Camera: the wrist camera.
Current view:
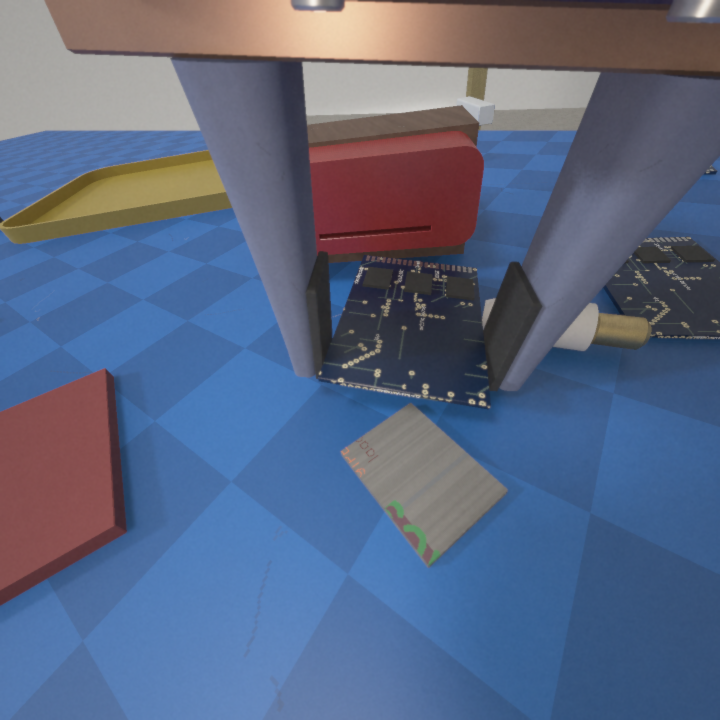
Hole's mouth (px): (374, 232)
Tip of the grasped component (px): (418, 262)
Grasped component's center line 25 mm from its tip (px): (413, 301)
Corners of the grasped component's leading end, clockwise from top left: (364, 254), (476, 267), (474, 271), (364, 258)
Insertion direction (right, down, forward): [0.07, -0.71, 0.70]
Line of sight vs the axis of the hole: 24°
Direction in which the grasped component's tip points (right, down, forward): [0.19, -0.71, 0.68]
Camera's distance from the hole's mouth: 13.3 cm
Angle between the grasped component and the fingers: 90°
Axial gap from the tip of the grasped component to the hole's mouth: 7.7 mm
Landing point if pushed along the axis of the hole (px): (417, 253)
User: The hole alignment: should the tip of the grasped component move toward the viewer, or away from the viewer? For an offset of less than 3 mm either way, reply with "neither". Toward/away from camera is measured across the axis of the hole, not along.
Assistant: Toward
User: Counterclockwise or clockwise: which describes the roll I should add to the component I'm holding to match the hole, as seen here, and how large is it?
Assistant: Counterclockwise, 8°.
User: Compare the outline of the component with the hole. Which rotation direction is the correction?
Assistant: Counterclockwise
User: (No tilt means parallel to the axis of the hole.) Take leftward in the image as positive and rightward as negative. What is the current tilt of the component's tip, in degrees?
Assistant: -7°
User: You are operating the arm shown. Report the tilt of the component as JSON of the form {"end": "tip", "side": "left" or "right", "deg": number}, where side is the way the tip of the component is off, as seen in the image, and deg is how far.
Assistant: {"end": "tip", "side": "right", "deg": 7}
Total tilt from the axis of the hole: 7°
